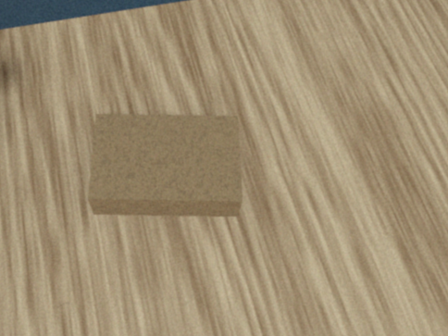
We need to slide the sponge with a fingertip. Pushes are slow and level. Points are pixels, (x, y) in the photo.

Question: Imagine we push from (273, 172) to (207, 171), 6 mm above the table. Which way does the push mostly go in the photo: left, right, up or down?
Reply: left

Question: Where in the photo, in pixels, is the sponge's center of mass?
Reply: (166, 164)

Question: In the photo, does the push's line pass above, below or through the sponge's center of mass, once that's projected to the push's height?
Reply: Through it

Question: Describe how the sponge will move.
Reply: It slides along with almost no turn.
